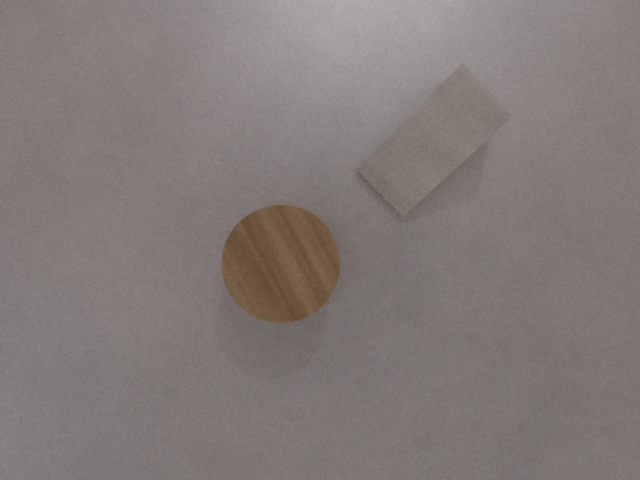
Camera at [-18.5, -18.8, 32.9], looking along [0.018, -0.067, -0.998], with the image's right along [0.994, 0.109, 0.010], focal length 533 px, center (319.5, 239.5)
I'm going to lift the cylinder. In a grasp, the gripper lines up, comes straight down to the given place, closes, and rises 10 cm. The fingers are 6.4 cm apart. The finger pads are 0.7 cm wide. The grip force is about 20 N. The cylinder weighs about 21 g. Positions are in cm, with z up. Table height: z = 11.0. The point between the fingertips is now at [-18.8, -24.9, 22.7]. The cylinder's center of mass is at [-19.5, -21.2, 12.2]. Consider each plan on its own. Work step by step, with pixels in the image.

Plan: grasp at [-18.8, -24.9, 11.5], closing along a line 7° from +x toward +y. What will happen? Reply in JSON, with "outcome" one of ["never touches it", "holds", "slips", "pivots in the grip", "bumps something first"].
Open fingertips: [212, 350] and [370, 348]
Their height above the table: 0.5 cm
Way in: clear.
Between the pads: nothing. They close 1.2 cm to the side of it.
Answer: {"outcome": "never touches it"}

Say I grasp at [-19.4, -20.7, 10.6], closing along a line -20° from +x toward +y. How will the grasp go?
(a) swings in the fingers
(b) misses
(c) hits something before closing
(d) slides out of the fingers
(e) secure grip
Open fingertips: [219, 211] and [356, 279]
Their height above the table: -0.4 cm
Way in: a finger hits the table at [360, 274].
Answer: c
